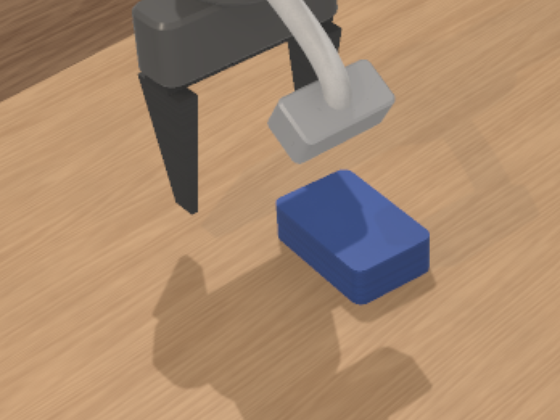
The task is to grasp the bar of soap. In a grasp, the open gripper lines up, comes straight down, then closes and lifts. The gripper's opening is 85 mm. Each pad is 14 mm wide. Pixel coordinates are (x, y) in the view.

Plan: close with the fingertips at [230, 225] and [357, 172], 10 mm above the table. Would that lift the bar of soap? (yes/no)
no
